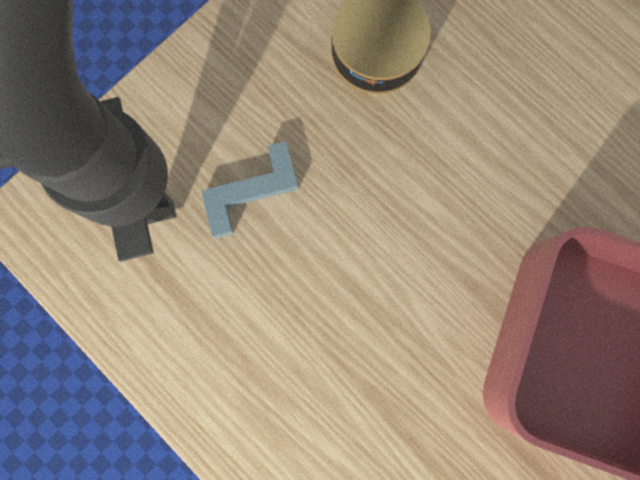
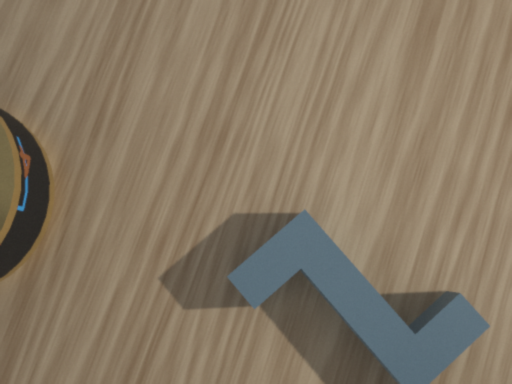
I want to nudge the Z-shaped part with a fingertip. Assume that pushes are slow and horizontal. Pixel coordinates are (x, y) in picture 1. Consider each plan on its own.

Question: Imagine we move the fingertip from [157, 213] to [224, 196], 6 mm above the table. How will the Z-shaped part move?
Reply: It slides along with almost no turn.

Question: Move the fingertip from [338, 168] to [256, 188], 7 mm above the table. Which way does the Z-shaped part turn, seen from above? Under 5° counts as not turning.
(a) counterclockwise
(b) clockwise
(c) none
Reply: c

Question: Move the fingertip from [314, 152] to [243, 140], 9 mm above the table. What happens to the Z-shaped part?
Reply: It slides, and turns counterclockwise by about 35° (seen from above).
